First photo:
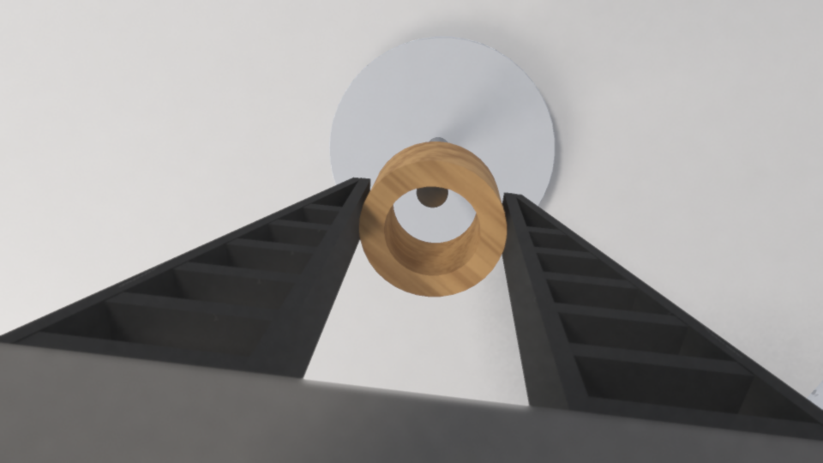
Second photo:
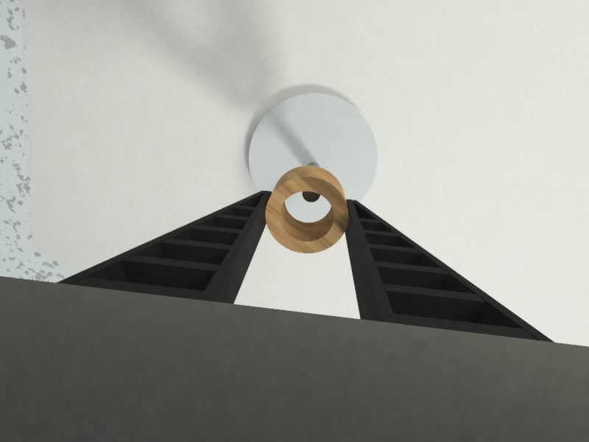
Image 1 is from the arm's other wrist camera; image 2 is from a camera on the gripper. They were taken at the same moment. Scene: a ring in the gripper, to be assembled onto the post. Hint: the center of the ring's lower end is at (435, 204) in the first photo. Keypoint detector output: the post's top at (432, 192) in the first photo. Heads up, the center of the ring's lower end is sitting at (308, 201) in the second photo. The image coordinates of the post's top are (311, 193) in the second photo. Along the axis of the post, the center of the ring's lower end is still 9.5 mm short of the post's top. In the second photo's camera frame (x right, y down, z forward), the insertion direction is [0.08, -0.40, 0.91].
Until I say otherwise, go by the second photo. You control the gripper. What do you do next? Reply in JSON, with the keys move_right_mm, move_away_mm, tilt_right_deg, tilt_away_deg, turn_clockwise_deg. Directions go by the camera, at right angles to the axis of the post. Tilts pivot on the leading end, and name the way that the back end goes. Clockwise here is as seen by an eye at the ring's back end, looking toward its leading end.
{"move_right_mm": 1.0, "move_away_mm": -0.3, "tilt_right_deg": 0, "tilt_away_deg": 0, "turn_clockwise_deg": 0}
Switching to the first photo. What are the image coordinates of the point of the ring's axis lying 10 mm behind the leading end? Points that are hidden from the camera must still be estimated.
(433, 219)
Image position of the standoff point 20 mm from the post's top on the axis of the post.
(428, 220)
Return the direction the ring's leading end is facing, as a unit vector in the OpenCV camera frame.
[0.08, -0.38, 0.92]
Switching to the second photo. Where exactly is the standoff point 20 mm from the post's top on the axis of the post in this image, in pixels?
(309, 209)
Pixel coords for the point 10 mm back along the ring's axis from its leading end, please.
(307, 209)
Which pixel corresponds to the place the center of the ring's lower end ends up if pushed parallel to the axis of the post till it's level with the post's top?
(308, 194)
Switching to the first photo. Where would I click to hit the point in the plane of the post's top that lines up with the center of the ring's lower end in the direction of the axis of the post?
(436, 192)
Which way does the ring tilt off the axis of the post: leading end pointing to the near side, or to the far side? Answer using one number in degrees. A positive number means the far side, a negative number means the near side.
0.0
